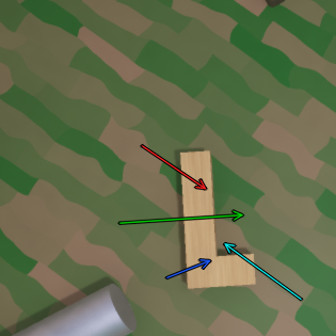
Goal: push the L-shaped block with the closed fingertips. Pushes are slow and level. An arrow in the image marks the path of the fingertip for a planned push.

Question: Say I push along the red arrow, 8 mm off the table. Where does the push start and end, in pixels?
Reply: From [142, 145] to [205, 188]

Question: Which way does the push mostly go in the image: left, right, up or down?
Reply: right

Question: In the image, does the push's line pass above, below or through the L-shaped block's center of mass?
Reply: Above it

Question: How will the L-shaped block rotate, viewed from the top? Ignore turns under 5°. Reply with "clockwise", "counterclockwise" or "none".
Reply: clockwise
